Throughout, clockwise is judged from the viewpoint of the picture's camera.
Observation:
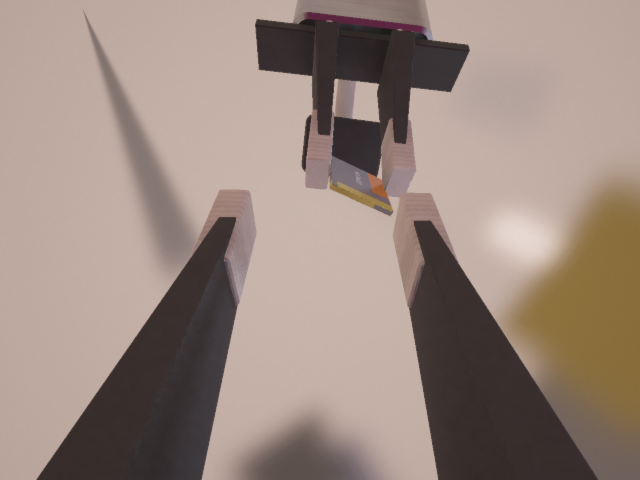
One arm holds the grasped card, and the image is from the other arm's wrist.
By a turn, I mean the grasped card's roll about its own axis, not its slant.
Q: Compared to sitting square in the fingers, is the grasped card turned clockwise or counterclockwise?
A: clockwise
